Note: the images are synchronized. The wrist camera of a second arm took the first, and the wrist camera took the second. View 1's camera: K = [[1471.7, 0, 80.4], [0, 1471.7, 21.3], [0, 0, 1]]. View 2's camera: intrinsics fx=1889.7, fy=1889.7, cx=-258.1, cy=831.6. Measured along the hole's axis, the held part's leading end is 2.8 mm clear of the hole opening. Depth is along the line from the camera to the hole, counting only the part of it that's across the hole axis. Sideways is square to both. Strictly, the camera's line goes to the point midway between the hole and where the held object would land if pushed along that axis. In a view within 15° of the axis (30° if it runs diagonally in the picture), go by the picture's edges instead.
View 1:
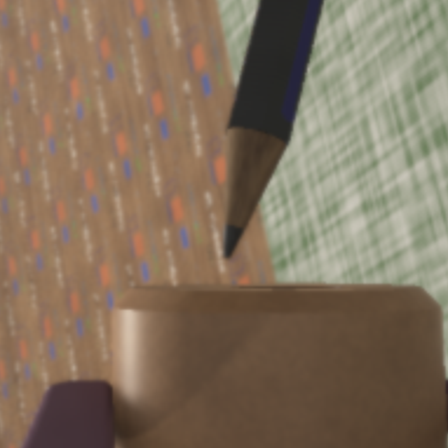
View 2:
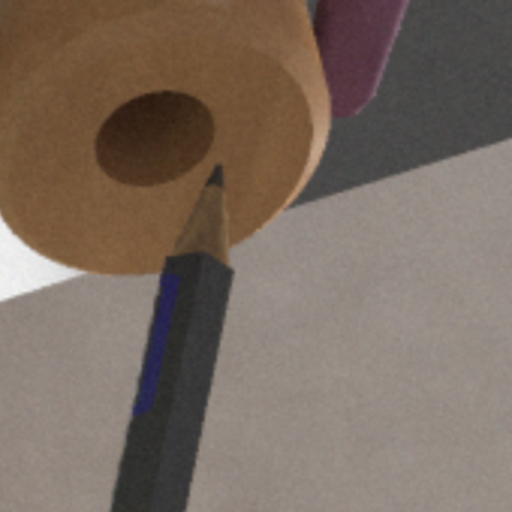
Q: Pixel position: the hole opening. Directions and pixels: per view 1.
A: (288, 287)
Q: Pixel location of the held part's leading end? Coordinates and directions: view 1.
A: (226, 258)
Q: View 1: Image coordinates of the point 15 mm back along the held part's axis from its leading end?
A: (262, 114)
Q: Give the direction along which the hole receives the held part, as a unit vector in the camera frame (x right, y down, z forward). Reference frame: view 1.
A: [0.01, 0.99, -0.15]
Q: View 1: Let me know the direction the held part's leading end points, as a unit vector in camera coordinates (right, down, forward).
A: [-0.27, 0.91, -0.30]
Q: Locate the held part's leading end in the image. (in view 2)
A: (219, 166)
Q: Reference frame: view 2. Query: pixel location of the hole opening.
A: (154, 140)
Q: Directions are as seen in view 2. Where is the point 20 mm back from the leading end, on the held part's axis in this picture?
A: (181, 346)
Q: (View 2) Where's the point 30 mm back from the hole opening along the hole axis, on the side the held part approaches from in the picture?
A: (200, 385)
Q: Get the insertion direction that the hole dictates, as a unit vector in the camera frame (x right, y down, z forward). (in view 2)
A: [-0.03, -0.87, 0.48]
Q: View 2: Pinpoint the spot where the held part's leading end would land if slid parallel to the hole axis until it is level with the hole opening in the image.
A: (214, 145)
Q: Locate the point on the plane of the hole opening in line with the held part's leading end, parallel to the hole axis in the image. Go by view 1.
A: (227, 287)
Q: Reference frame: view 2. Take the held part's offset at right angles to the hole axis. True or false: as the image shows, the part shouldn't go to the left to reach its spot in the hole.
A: False
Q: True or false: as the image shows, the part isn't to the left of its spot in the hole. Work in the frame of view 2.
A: True
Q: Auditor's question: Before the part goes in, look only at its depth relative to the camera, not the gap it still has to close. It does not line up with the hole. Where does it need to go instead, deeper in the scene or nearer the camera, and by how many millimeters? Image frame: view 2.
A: Nearer the camera, 2.7 mm
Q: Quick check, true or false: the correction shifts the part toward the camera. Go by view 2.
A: True
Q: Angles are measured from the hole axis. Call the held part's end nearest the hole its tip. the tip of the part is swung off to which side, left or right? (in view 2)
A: right
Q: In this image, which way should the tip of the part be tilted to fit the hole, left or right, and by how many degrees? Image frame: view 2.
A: Left, 18 degrees
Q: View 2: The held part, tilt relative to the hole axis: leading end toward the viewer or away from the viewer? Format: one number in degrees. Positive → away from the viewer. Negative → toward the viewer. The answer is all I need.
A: -4
